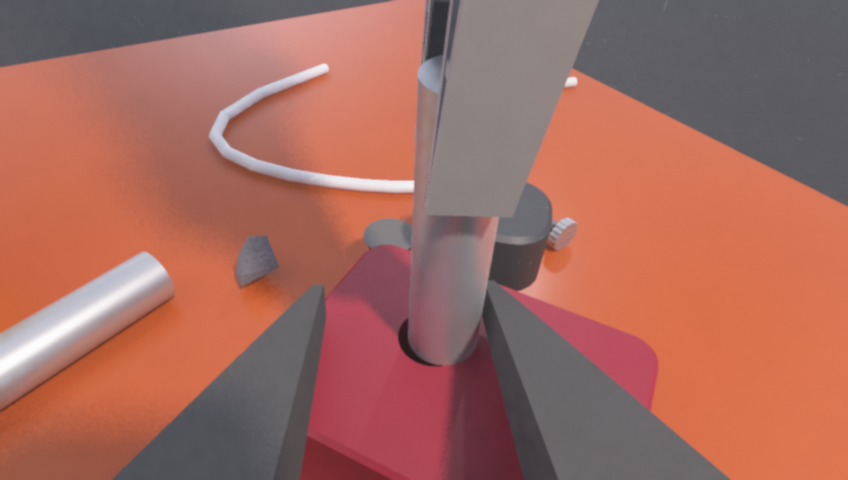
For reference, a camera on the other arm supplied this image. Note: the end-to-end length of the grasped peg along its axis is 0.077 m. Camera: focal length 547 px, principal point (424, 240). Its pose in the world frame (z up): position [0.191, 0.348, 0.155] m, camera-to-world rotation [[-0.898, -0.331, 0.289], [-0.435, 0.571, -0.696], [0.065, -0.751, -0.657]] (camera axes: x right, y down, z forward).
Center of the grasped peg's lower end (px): (442, 336)
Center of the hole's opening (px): (433, 337)
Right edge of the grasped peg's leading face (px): (477, 340)
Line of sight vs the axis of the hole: 39°
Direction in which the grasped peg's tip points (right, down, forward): [-0.04, 0.74, 0.68]
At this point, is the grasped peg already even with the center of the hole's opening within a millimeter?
Yes
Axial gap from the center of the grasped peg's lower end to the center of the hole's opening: 0 mm
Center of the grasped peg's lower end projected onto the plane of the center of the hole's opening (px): (442, 337)
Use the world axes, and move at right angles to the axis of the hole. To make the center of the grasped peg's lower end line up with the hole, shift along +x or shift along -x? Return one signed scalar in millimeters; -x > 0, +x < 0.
-2
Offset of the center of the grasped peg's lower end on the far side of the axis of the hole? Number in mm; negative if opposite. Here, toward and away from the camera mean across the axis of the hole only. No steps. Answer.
0
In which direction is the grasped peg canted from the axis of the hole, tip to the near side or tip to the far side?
Far side
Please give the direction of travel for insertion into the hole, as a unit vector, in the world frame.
[0.00, 0.00, -1.00]
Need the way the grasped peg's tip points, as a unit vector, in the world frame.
[-0.01, -0.03, -1.00]
